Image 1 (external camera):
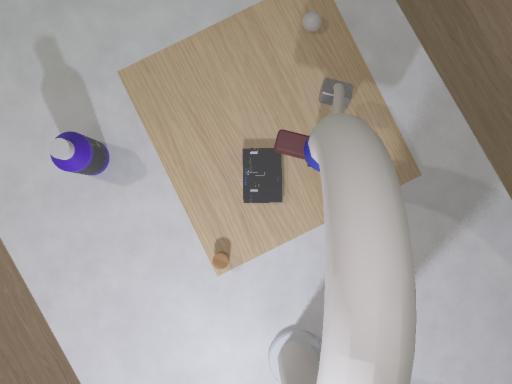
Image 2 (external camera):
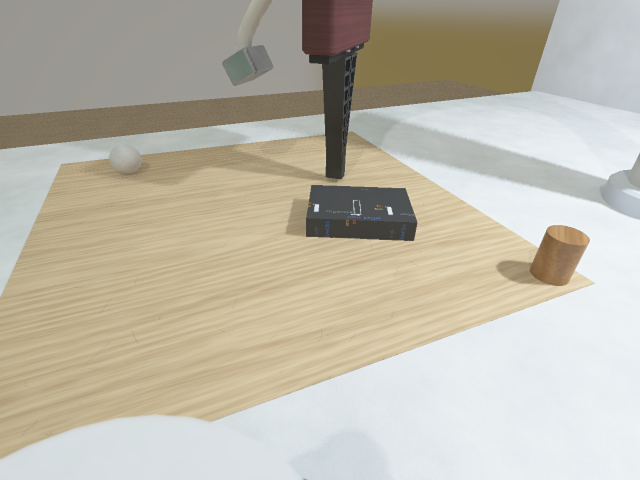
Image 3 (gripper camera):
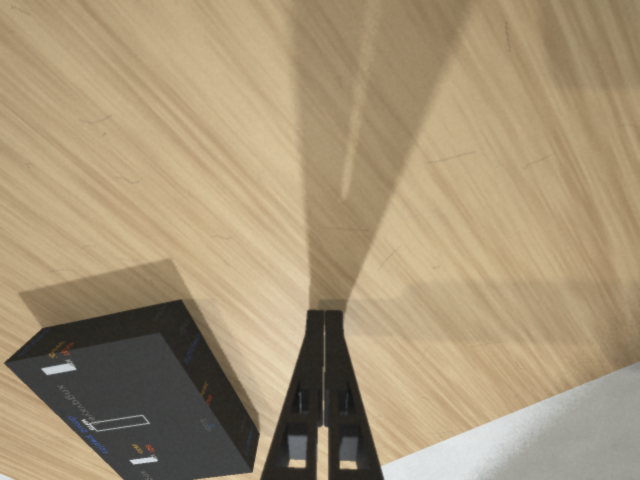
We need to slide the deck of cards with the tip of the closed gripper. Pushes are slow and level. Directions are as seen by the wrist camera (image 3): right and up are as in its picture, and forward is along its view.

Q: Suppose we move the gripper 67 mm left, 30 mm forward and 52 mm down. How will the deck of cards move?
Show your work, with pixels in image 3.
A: The push goes from [324, 327] to [180, 422].
In image 3, it goes mostly left.
The center of mass is at [153, 404]. Projected to the push's height, it's at [157, 396].
The push's line passes below the center of mass.
Pushing left, below the center of mass, turns it clockwise.
Answer: It slides, and turns clockwise by about 30° (seen from above).

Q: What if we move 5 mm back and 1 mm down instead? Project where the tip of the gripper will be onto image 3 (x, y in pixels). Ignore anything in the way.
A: [324, 334]

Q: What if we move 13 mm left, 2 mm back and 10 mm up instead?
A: [288, 303]

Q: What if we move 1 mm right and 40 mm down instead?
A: [328, 435]
